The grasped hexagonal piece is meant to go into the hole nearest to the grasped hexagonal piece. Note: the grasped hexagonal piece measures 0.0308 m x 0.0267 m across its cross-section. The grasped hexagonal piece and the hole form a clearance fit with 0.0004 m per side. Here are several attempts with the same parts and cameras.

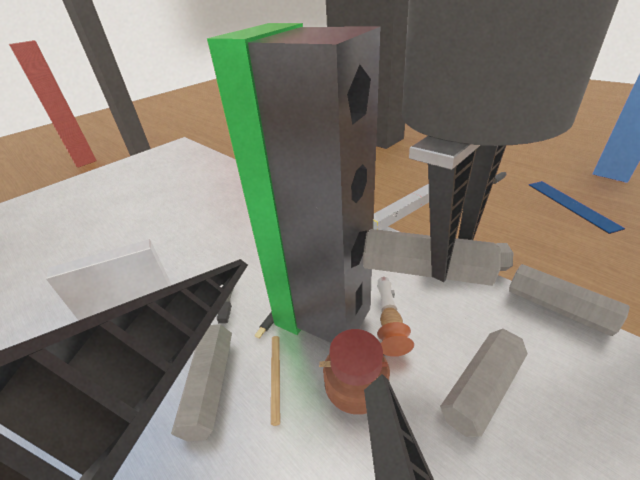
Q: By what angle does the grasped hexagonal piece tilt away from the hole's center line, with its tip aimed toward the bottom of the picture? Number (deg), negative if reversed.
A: +10

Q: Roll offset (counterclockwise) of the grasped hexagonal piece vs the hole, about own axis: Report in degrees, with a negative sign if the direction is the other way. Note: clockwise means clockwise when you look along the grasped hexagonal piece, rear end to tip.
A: +1

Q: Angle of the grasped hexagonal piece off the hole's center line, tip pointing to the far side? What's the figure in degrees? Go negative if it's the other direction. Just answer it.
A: -13
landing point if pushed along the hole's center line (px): [359, 246]
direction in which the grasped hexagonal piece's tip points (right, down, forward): [-0.97, -0.12, 0.22]

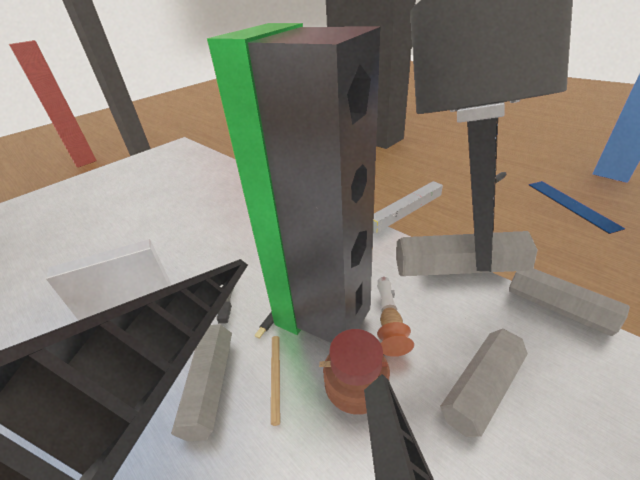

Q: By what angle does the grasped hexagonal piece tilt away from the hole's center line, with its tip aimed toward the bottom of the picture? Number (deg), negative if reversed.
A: +19

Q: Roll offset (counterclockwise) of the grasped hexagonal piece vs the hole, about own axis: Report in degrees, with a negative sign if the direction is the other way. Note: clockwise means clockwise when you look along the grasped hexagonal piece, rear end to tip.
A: -15

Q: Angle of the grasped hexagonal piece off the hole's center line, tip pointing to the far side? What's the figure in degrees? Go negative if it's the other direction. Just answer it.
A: -23
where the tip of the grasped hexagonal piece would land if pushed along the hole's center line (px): [360, 245]
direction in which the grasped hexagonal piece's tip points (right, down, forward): [-1.00, 0.05, 0.03]

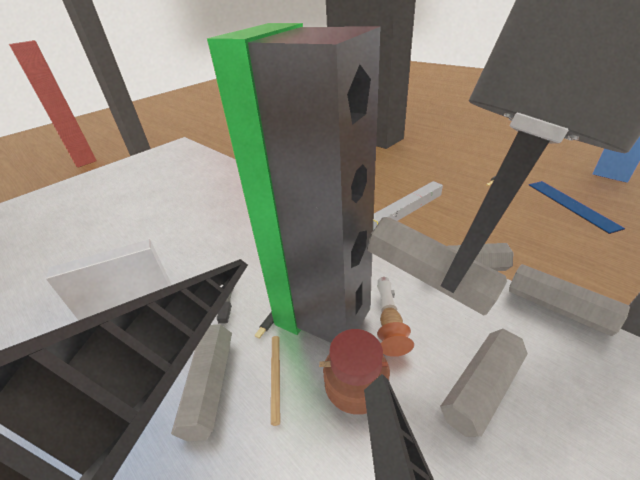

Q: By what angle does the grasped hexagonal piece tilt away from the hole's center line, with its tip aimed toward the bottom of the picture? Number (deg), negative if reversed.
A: -12

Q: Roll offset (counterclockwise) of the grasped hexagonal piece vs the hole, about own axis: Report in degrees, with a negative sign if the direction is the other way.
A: -3

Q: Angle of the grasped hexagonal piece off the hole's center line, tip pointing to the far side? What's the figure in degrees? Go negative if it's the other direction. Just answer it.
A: -2
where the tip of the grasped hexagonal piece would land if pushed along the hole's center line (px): [364, 229]
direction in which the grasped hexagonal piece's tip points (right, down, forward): [-0.80, -0.47, 0.38]

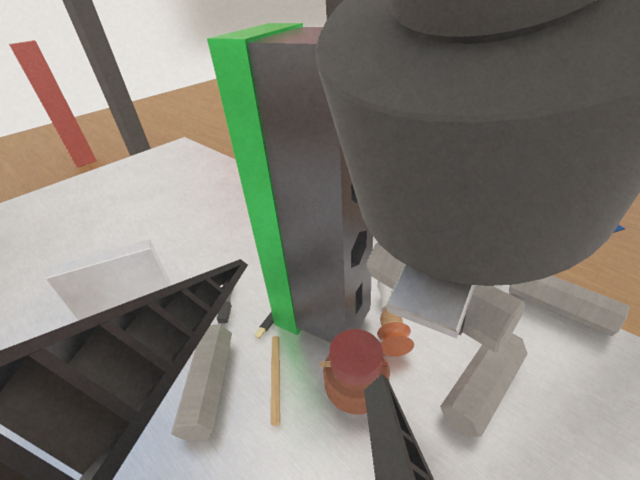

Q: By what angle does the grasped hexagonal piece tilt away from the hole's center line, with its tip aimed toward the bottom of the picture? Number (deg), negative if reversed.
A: -11

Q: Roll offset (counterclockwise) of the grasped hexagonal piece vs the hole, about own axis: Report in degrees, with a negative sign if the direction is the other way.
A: +20

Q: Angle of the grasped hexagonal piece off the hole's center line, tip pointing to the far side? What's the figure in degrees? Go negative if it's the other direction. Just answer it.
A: +14
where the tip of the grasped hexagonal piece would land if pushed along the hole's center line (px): [352, 247]
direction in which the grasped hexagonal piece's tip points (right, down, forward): [-0.67, -0.41, 0.62]

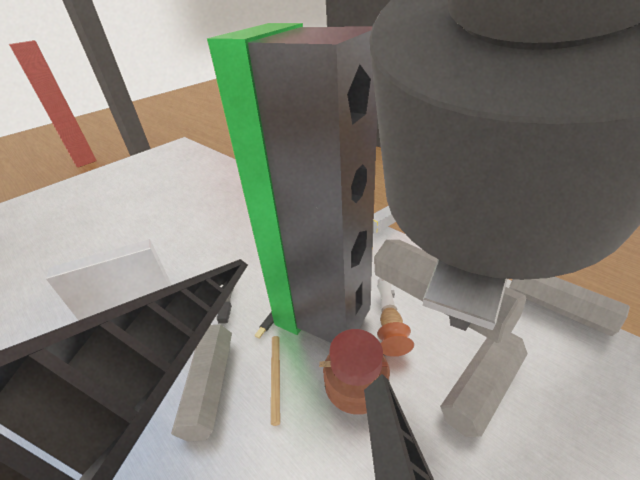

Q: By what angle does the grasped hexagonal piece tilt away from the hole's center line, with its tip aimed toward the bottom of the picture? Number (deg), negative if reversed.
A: -9

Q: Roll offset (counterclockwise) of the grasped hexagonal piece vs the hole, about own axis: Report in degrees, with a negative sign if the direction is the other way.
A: +1

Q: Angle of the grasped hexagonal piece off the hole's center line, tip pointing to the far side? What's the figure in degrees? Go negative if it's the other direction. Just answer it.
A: +16
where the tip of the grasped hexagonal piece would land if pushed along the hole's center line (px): [357, 247]
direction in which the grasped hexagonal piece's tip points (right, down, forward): [-0.66, -0.36, 0.66]

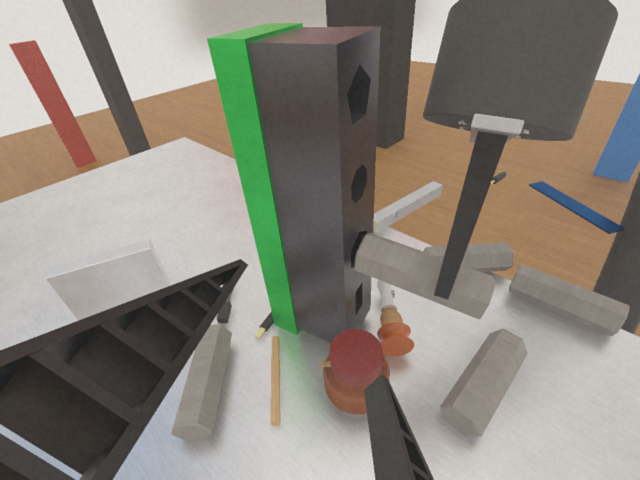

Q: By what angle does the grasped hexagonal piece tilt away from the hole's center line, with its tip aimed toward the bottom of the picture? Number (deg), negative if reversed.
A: -4

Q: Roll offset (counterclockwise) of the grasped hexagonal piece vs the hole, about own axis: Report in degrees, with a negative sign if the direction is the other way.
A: -2

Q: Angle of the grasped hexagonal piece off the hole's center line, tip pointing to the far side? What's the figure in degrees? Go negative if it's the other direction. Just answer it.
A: -7
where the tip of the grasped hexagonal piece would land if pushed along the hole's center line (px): [356, 249]
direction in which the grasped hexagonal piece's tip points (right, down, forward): [-0.89, -0.34, 0.31]

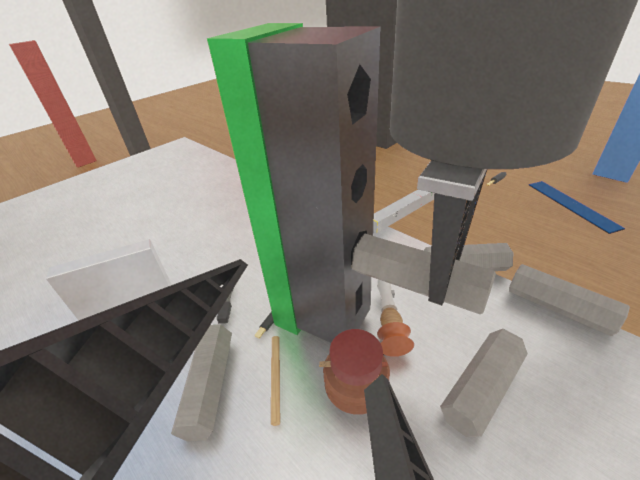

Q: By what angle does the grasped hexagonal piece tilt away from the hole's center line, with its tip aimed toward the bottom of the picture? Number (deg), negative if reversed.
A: -1

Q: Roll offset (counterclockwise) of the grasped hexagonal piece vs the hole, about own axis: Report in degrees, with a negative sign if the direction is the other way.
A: -20

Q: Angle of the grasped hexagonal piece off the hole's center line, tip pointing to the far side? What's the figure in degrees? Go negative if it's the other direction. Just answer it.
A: +1
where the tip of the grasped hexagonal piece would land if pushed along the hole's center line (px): [355, 251]
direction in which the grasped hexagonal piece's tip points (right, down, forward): [-0.86, -0.27, 0.44]

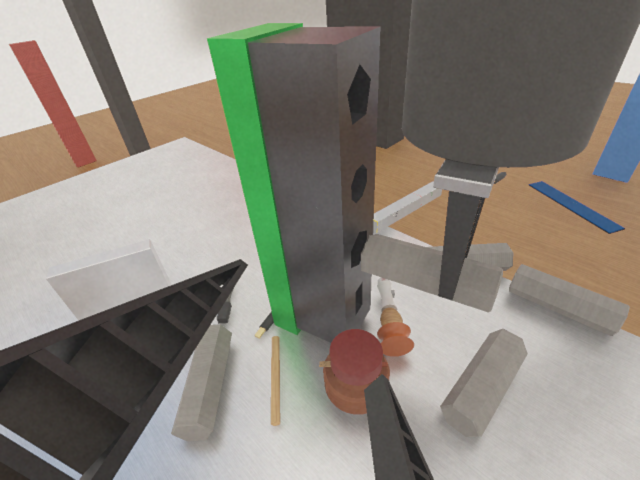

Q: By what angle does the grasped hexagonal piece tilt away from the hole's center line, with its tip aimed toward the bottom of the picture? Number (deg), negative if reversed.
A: 0

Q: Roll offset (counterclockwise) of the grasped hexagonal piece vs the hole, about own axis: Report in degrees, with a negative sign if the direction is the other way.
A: 0

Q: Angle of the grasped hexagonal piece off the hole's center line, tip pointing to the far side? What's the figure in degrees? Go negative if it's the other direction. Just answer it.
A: 0
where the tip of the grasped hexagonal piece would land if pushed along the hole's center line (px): [359, 248]
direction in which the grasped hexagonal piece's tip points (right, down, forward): [-0.86, -0.26, 0.43]
